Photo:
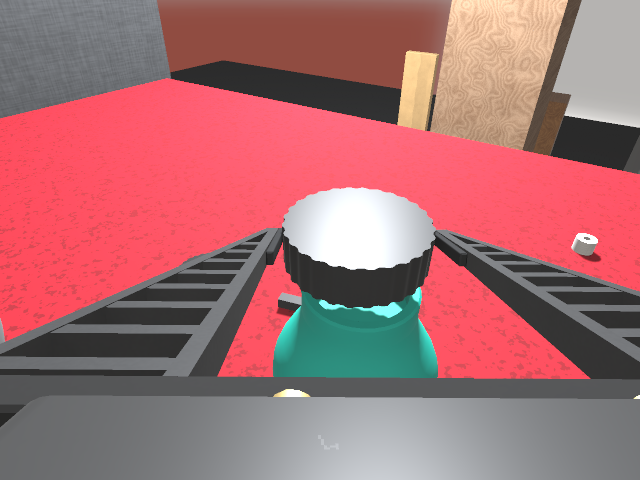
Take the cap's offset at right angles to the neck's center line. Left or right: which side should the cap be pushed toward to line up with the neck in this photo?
right
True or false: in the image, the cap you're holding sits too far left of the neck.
True
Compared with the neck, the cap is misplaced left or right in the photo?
Left
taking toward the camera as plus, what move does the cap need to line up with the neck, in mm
-2 mm
